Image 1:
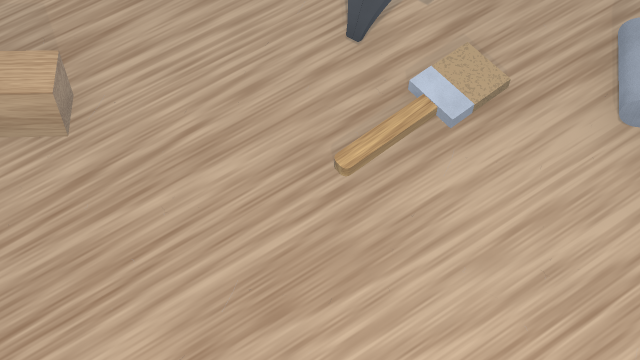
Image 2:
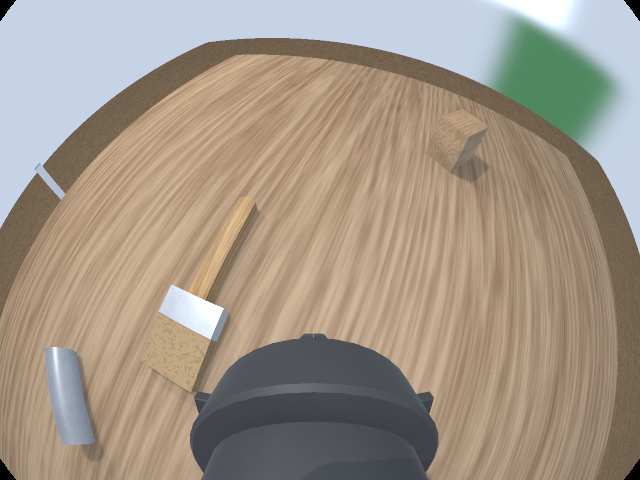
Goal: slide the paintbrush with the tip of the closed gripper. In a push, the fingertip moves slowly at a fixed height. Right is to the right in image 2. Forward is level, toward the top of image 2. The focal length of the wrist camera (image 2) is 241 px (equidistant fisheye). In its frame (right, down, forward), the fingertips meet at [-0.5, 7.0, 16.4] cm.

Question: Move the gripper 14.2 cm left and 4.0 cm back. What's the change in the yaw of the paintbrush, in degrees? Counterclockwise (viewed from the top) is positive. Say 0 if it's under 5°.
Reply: -30
